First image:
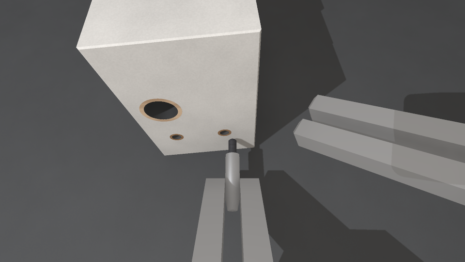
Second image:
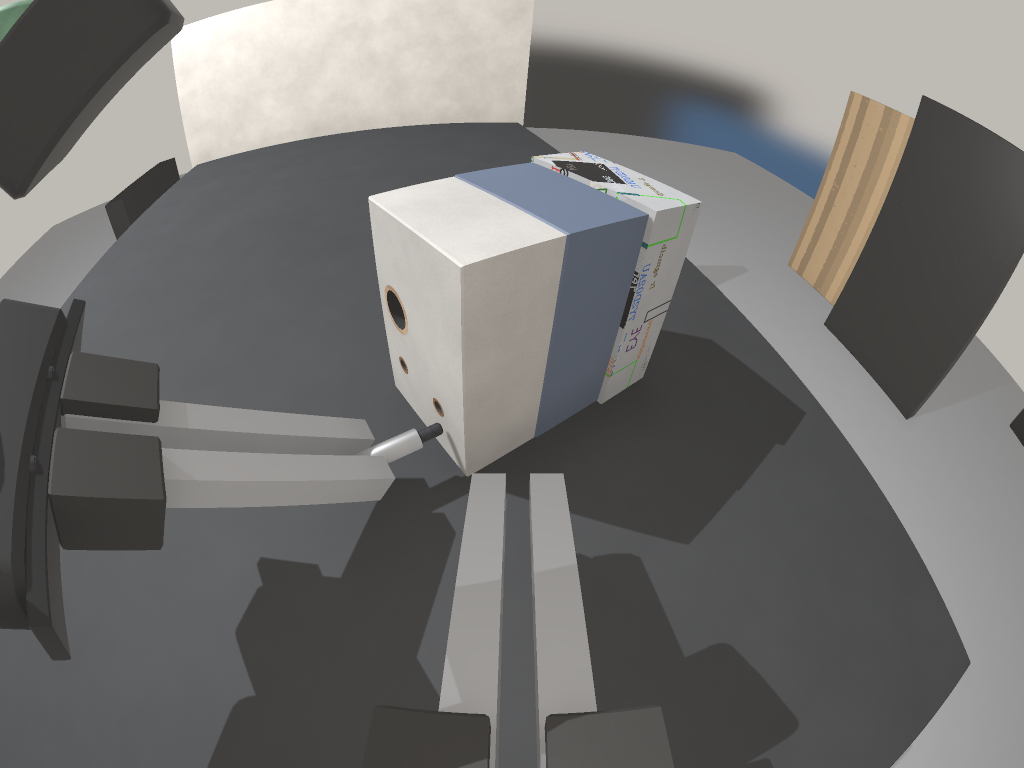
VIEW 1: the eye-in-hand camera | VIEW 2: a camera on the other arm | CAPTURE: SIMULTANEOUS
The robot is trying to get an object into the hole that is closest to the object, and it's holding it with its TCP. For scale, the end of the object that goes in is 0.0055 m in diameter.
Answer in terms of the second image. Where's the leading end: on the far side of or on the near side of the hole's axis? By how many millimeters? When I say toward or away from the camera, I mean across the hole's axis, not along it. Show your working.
The second image: leading end at [441, 427], hole at [438, 407]
The first image: leading end at [232, 139], hole at [224, 132]
Let g be the gap along the axis, d the offset away from the second image's camera, and s the offset downward in the second image
s ≈ 8.2 mm
In the second image it looks 2.8 mm out along the axis: 0.95 g + 0.3 d - 0.01 s = 2.8
In the first image it looks 5.0 mm across the axis (right is positive): -0.55 d + 0.83 s = 5.0
Solving: g = 2.0 mm, d = 3.3 mm
Answer: far side, 3.3 mm

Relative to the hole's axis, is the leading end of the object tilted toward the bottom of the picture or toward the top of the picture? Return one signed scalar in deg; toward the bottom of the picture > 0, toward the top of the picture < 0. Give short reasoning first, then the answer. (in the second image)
Leading end at [441, 427]
20 mm back along its center line: [398, 446]
If it were straight, that would be at [400, 449]
The difference has a component of 2.7 px toward the top of the picture
At about 2.43 px/mm, that's 2.7 / 2.43 = 1.1 mm
Its tail end leans asin(1.1 / 20) = 3° that way, so its leading end points toward the bottom of the picture
Answer: +3
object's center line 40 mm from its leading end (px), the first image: [232, 200]
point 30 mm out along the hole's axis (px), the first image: [227, 177]
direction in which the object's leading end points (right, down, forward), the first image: [0.00, -0.88, 0.47]
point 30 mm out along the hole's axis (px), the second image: [375, 439]
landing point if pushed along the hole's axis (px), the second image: [445, 425]
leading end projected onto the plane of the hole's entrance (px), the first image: [232, 137]
